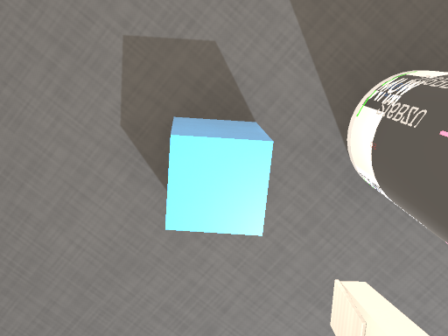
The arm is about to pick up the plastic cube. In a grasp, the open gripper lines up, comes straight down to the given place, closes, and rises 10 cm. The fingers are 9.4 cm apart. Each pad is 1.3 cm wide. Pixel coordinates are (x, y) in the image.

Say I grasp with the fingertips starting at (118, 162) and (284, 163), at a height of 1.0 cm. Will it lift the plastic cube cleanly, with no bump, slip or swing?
Yes
